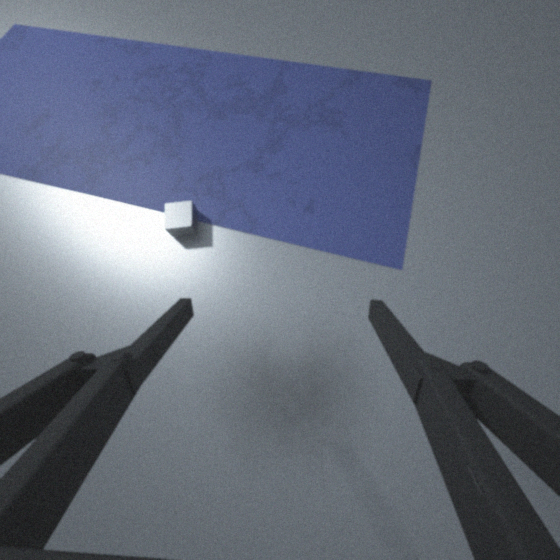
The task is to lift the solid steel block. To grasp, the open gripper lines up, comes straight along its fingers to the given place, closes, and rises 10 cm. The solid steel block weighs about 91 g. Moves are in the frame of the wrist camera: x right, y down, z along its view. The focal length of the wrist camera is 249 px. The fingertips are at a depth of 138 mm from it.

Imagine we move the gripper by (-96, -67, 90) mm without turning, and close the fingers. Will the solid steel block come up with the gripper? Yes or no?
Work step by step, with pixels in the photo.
Open fingertips: (123, 224) and (227, 223)
Their height above the table: 21 mm
Way in: clear.
Between the pads: nothing. They close 2 mm short of it.
Answer: No
